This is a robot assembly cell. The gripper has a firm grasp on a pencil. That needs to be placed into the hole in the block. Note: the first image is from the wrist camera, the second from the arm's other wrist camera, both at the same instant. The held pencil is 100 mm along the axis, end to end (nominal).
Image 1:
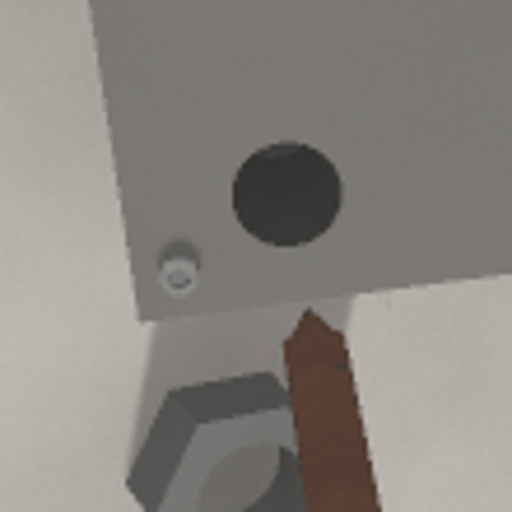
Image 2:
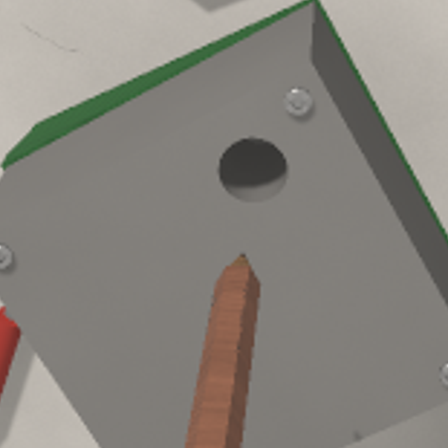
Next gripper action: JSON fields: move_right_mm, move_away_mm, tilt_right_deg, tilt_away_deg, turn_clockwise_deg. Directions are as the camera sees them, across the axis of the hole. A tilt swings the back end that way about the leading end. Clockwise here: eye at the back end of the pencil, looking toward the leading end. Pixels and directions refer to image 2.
{"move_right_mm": -0.4, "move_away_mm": -0.5, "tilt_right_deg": 0, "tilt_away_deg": 0, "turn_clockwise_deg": 0}
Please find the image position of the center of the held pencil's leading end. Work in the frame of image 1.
(308, 311)
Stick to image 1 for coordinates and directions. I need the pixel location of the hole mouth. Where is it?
(287, 194)
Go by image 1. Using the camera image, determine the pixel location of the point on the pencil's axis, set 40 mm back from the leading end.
(338, 487)
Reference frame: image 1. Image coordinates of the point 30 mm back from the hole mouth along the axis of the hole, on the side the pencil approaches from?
(303, 289)
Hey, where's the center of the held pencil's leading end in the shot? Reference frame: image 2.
(242, 255)
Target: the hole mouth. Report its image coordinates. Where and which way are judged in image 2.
(253, 170)
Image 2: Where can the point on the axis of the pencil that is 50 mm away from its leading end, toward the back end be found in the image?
(219, 406)
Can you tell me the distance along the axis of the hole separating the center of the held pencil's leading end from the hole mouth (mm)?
37.6 mm
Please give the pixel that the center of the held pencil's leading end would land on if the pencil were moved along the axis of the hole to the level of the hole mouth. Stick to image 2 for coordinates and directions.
(254, 173)
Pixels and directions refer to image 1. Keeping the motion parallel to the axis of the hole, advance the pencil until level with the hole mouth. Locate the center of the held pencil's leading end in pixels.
(286, 190)
